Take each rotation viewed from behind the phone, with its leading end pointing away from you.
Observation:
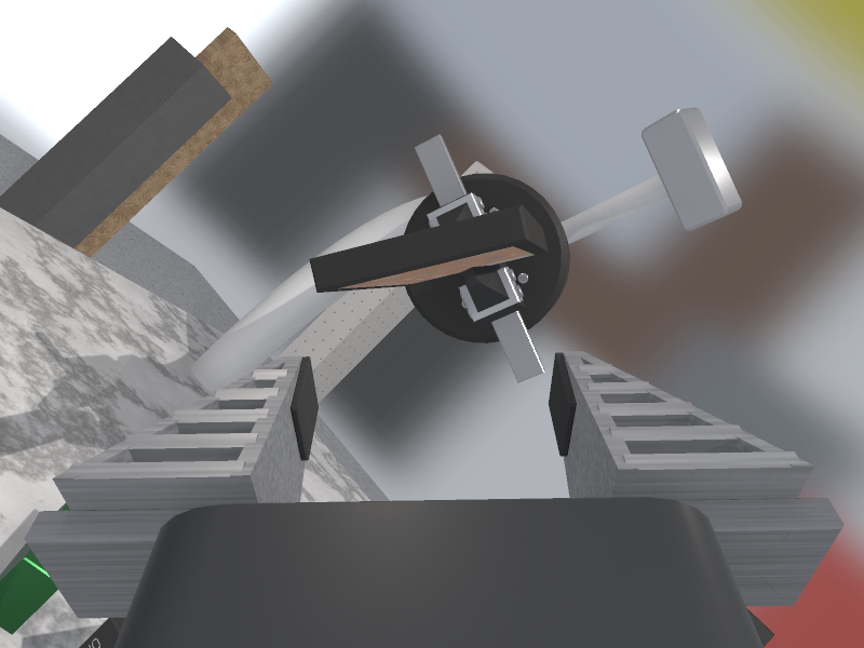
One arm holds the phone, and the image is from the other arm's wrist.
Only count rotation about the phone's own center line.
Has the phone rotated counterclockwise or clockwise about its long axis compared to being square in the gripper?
counterclockwise
